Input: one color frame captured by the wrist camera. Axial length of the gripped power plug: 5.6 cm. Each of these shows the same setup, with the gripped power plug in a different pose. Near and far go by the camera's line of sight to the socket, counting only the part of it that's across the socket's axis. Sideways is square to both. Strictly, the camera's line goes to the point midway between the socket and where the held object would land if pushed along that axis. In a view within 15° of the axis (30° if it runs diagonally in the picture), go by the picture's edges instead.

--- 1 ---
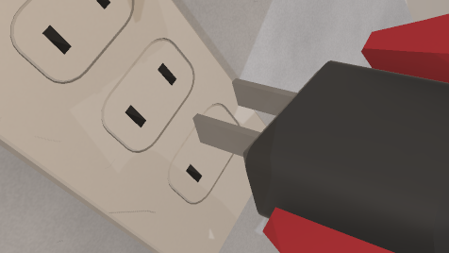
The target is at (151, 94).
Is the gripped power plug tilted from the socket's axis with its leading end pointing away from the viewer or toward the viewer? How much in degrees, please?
Toward, 2 deg

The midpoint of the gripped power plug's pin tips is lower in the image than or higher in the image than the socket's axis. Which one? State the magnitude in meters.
Higher, 0.0019 m

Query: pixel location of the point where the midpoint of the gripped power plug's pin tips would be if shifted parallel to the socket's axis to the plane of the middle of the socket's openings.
(139, 81)

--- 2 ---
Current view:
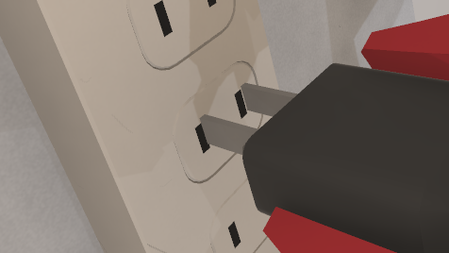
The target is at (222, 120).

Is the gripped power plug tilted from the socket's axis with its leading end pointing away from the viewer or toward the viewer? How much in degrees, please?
Away, 2 deg

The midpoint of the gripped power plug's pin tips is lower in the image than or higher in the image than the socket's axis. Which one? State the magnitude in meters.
Higher, 0.0020 m

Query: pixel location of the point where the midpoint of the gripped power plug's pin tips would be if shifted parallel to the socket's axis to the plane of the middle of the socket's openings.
(214, 108)

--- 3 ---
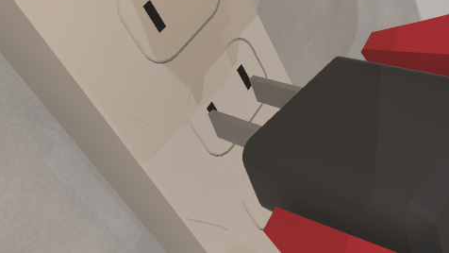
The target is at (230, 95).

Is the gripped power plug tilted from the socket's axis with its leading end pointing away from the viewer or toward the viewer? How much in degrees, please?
Away, 5 deg

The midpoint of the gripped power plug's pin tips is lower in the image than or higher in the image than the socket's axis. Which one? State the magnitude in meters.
Lower, 0.0019 m

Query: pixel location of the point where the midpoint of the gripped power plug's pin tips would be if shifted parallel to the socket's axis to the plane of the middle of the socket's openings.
(207, 100)

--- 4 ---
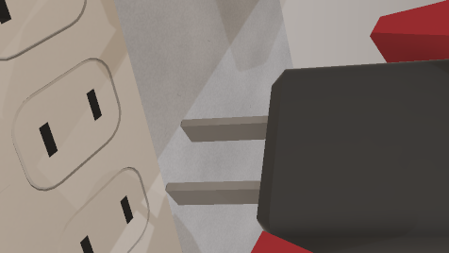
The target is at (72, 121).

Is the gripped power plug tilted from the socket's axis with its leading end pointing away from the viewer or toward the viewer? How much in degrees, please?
Toward, 11 deg

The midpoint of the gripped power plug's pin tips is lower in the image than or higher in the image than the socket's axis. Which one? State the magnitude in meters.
Lower, 0.0036 m

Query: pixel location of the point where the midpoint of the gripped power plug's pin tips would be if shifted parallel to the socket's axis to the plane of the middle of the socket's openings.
(75, 140)

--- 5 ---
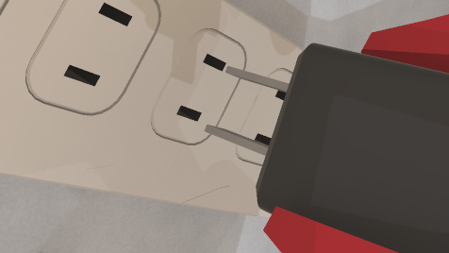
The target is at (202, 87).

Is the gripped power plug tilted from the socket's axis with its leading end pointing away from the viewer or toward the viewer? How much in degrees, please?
Toward, 2 deg

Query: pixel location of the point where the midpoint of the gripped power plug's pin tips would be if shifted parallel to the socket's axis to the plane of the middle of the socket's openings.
(195, 85)

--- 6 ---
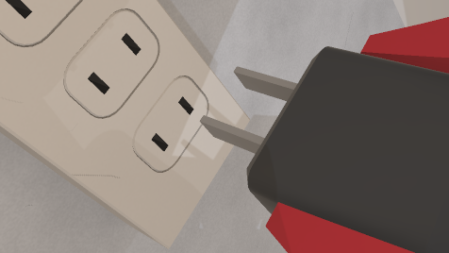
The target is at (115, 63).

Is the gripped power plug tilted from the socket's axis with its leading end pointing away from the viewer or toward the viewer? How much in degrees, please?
0 deg

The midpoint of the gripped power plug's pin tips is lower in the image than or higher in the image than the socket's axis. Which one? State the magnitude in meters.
0.0000 m

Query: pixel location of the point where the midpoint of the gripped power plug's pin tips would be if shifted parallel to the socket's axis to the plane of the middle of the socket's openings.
(115, 63)

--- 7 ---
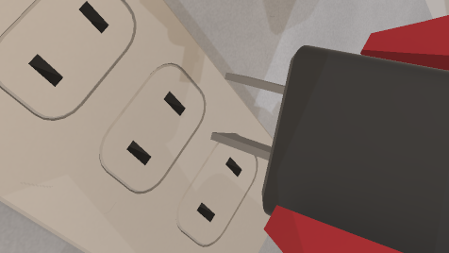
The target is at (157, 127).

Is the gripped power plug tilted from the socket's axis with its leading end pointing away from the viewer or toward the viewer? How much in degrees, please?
Away, 2 deg

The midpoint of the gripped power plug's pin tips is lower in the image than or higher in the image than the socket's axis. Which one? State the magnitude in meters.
Higher, 0.0093 m

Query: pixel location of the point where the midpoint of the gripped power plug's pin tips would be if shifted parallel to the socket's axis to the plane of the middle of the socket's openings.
(189, 93)
